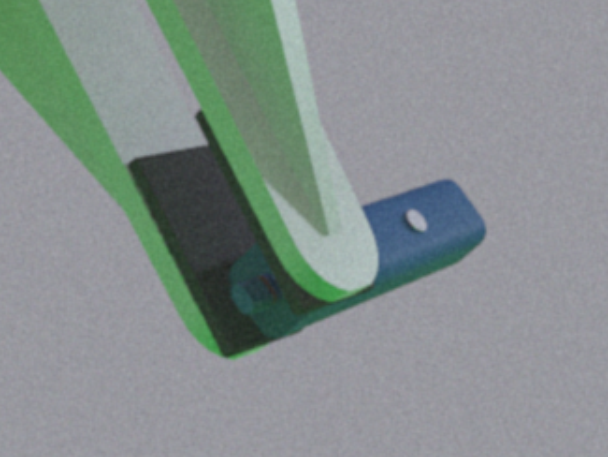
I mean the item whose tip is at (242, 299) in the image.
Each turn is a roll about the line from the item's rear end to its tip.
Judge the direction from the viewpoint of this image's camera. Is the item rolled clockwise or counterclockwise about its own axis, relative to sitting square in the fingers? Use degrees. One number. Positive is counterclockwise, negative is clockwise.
+9

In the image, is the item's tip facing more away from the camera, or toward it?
Toward
